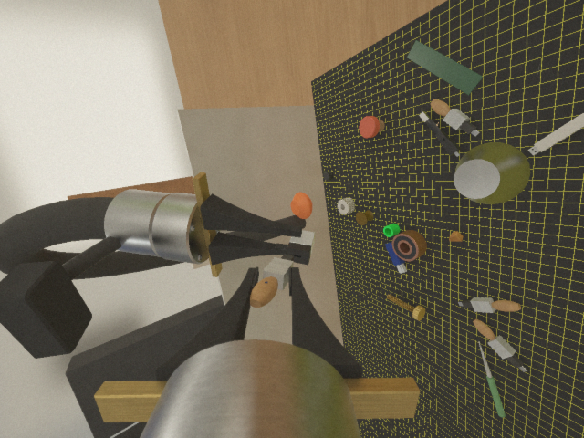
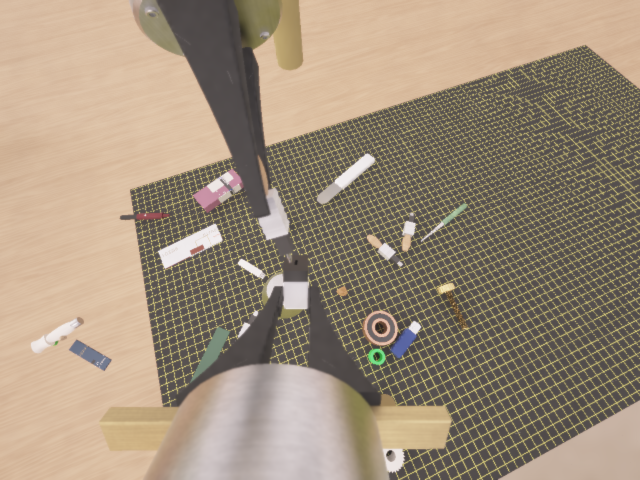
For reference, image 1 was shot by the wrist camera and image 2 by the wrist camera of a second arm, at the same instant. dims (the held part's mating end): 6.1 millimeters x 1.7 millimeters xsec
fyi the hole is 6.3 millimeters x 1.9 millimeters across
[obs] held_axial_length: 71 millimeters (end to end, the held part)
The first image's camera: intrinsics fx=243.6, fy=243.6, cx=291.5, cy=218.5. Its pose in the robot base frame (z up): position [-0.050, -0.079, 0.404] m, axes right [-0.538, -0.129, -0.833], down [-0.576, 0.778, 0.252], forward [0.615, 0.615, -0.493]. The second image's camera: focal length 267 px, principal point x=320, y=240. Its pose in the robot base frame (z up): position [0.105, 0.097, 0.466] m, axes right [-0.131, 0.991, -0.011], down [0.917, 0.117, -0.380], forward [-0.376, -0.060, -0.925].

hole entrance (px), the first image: x=297, y=256
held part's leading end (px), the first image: x=291, y=256
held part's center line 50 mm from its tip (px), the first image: x=269, y=285
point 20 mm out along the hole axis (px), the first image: x=292, y=272
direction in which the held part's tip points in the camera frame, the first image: [0.28, -0.24, 0.93]
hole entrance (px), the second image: x=296, y=262
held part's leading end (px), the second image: x=290, y=260
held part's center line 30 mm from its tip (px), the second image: x=272, y=216
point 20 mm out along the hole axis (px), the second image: x=295, y=233
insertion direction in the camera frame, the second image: [-0.02, 0.91, 0.42]
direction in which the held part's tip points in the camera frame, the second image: [0.28, 0.84, 0.47]
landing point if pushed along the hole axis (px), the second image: x=291, y=266
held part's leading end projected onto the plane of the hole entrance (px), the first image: x=292, y=252

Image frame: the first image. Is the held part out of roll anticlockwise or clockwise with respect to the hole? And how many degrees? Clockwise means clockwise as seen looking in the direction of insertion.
Hard to tell from this view: probably between 19 degrees clockwise and 14 degrees anticlockwise. I'd look again from closer, or from another side.

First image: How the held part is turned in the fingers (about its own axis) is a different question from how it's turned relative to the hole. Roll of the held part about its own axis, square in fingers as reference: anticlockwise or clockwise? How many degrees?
Can't tell exactly from this view: somewhere between 25 degrees clockwise and 8 degrees anticlockwise. A closer look or another angle would help.

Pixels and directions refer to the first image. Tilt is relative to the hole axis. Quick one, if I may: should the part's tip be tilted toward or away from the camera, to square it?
Toward

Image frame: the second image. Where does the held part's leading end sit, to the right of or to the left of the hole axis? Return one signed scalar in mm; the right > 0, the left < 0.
-3

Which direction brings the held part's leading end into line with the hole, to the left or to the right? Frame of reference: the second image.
right
